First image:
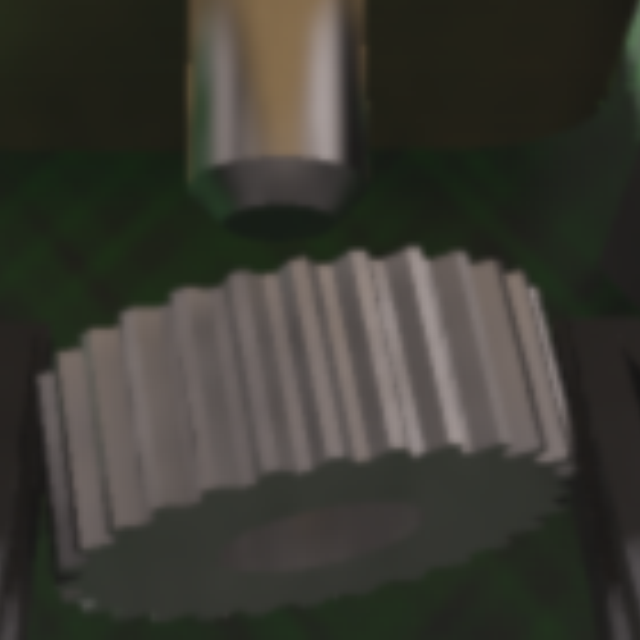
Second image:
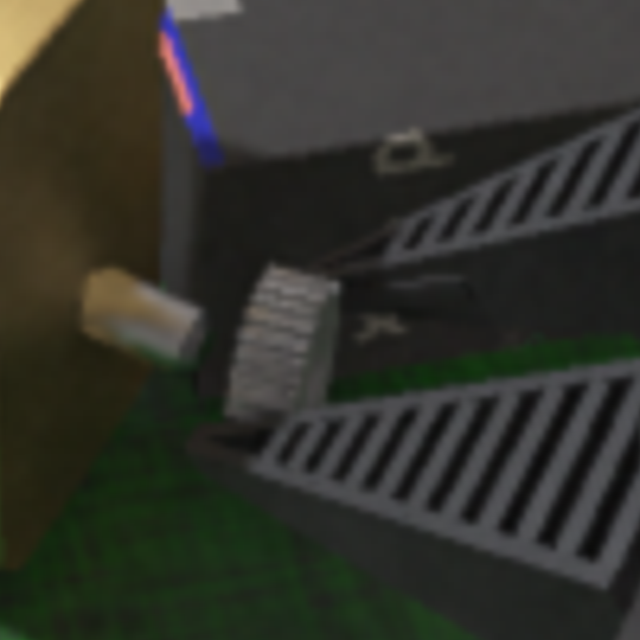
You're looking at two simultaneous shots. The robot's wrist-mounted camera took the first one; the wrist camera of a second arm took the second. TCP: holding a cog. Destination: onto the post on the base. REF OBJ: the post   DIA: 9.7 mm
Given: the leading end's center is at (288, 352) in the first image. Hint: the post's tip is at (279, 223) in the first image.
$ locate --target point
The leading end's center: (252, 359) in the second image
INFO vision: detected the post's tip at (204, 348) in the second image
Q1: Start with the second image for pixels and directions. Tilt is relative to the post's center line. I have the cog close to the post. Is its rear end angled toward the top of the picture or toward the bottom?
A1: Top
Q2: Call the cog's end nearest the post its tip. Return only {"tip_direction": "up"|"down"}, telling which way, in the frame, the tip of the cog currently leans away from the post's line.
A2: {"tip_direction": "down"}
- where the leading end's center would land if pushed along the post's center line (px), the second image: (206, 338)
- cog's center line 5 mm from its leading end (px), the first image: (307, 458)
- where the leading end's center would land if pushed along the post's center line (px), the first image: (285, 210)
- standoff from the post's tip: 7 mm
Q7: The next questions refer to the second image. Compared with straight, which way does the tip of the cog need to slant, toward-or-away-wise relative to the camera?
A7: Away from the camera
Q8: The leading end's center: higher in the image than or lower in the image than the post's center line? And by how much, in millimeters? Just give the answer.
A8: higher, 1 mm
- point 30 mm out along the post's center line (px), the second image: (411, 444)
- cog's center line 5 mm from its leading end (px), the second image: (289, 369)
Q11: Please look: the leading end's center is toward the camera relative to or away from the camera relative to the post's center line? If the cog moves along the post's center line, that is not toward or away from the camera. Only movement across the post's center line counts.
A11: toward
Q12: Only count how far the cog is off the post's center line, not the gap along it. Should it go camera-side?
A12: No.
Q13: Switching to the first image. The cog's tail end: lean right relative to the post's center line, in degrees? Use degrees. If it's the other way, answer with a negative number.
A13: 10
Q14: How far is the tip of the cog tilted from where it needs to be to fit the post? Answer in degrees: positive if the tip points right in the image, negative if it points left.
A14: -10°
